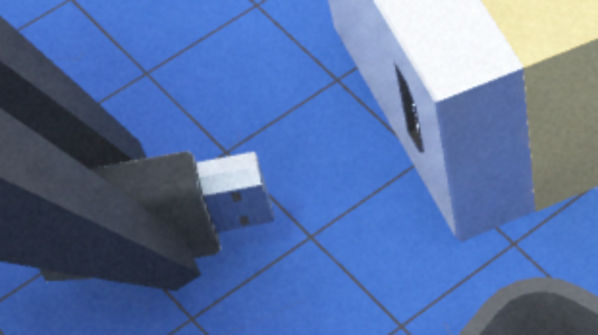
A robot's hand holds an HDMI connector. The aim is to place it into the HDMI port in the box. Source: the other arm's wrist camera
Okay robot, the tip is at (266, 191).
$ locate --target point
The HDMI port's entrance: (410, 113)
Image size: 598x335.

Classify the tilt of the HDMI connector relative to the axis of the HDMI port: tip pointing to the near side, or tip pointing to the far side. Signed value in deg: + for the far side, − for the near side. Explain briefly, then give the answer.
If it were straight, the HDMI connector would be seen about 85° from end-on
It's seen about 93° from end-on
Its rear end leans 93 - 85 = 8° to the far side, so its tip points to the near side
So: -8
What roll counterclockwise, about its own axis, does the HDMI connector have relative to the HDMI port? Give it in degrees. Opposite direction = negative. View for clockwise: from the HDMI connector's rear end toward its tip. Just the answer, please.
-1
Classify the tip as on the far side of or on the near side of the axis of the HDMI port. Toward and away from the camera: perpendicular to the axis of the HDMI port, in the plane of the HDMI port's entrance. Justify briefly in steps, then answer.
Tip at (266, 191), HDMI port at (410, 113)
Gap along the axis ≈ 24.4 mm
Pushed straight in, it lands at (414, 132)
Its miss has a component of 4.4 px to the far side
Scale that way ≈ 1.14 px/mm
Offset = 4.4 / 1.14 = 3.9 mm
So: far side
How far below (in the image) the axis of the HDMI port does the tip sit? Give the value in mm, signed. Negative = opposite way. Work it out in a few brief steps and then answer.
Tip at (266, 191), HDMI port at (410, 113)
Gap along the axis ≈ 24.4 mm
Pushed straight in, it lands at (414, 132)
Its miss has a component of 19.3 px toward the bottom of the picture
Scale that way ≈ 6.63 px/mm
Offset = 19.3 / 6.63 = 2.9 mm
So: +2.9
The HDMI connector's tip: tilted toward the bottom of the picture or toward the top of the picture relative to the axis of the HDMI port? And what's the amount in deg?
11° down
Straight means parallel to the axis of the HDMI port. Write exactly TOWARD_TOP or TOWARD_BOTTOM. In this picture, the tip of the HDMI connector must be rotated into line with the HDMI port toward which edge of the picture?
TOWARD_TOP
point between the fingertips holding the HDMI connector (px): (163, 218)
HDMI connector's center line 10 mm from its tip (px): (200, 204)
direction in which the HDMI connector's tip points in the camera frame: [0.97, -0.21, 0.15]
